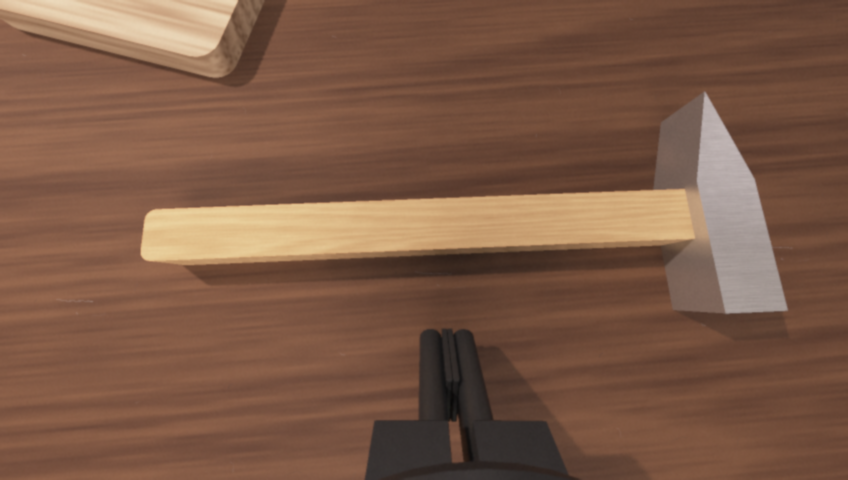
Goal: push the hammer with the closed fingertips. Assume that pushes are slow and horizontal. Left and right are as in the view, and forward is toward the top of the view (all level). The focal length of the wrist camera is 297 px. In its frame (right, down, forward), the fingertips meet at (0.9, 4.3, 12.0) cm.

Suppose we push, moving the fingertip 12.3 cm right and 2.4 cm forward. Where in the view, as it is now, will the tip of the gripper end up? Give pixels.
(735, 285)

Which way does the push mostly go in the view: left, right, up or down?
right

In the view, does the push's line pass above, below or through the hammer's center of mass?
Below it

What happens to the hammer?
It slides, and turns counterclockwise by about 30° (seen from above).
